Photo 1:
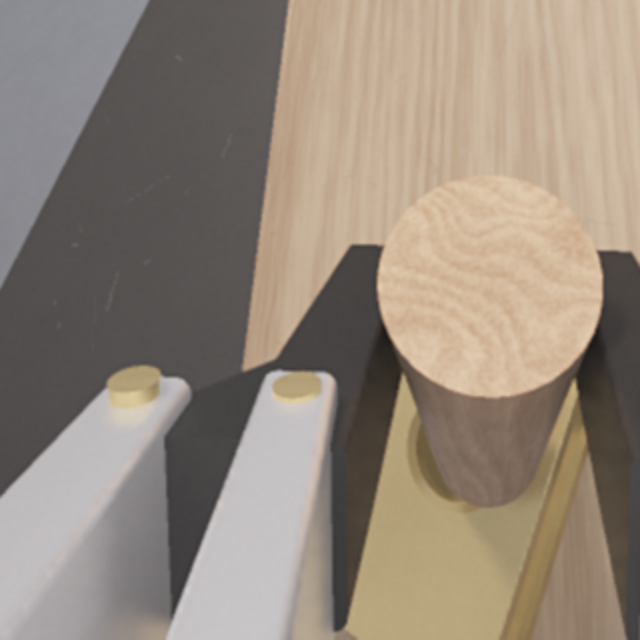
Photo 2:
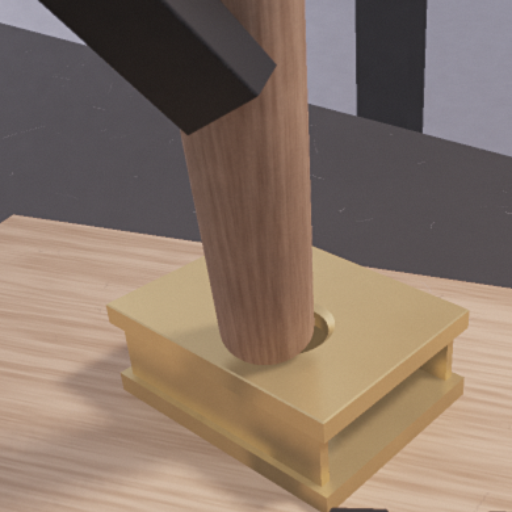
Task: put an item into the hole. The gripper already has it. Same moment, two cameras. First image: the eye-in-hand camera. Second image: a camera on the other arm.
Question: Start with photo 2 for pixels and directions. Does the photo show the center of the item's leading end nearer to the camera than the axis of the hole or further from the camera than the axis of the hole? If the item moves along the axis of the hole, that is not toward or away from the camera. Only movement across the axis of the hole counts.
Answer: nearer

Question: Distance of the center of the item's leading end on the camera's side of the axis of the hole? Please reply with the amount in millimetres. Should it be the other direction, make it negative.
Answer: 8.5

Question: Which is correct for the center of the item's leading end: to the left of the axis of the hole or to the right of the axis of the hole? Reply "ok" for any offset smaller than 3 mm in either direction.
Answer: left

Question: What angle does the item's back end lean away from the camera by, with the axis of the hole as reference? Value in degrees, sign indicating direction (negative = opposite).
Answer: -21.2

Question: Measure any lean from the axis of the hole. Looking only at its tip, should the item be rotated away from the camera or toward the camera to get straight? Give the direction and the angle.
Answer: Toward the camera, 21.2°
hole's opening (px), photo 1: (459, 445)
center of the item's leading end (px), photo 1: (487, 447)
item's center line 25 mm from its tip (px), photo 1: (487, 428)
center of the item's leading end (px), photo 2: (267, 325)
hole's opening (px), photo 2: (283, 325)
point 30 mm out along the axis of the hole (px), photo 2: (275, 228)
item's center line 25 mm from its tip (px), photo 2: (260, 265)
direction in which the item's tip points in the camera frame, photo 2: [-0.07, 0.59, 0.81]
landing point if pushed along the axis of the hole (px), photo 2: (268, 344)
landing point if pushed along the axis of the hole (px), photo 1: (496, 447)

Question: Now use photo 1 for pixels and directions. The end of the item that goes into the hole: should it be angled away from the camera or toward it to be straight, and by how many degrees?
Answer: Toward the camera, 19.6°

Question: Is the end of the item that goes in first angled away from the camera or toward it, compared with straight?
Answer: away
